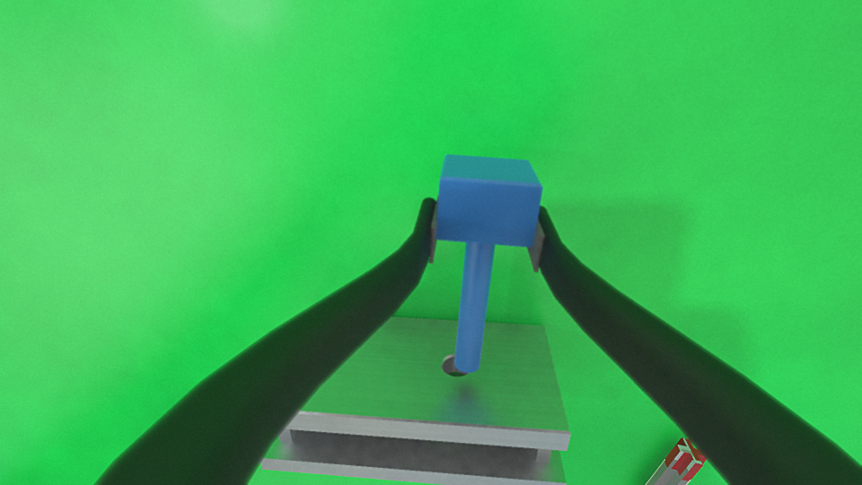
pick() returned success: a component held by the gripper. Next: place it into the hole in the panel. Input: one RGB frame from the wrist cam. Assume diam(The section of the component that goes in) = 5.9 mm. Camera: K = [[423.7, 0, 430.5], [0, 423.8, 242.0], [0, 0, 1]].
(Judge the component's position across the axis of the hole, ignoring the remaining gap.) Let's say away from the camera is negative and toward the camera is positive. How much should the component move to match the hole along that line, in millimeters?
-5 mm
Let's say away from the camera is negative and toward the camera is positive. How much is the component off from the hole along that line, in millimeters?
+5 mm
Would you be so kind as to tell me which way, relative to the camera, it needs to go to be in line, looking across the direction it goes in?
Away from the camera
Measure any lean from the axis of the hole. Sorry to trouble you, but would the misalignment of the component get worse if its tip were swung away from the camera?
No
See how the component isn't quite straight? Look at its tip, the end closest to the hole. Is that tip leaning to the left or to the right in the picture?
Left
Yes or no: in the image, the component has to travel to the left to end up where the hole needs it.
Yes
